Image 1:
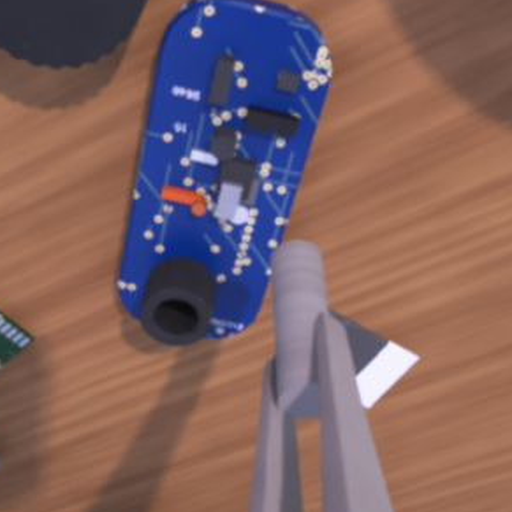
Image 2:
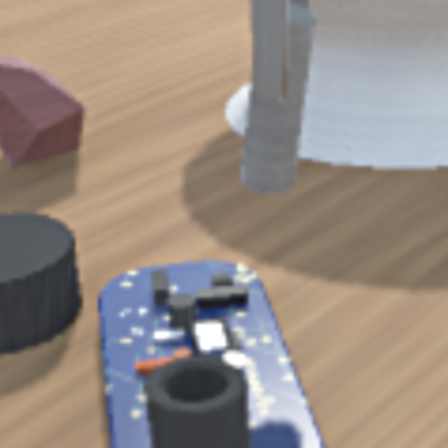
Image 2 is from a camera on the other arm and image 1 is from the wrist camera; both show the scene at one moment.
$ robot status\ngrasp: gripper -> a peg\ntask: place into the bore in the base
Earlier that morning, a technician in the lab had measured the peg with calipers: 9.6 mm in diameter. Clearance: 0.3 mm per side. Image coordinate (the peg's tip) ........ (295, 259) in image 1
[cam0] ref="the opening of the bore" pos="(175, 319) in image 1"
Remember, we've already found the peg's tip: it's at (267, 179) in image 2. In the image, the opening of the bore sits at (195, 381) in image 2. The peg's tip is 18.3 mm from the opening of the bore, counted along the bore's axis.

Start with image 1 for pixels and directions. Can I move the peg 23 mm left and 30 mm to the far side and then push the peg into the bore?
Not yet. Swing the peg's tail end 4° left and 11° to the near side, pivoting on its leading end. Then make that move, and guide it straight in.
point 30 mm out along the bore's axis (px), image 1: (160, 414)
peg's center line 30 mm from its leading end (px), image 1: (307, 391)
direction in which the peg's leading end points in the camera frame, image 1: [-0.03, -0.72, 0.69]
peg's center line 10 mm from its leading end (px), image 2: (273, 130)
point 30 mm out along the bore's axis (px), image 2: (181, 204)
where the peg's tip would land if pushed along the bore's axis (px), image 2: (270, 270)
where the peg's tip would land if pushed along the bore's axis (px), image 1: (293, 209)
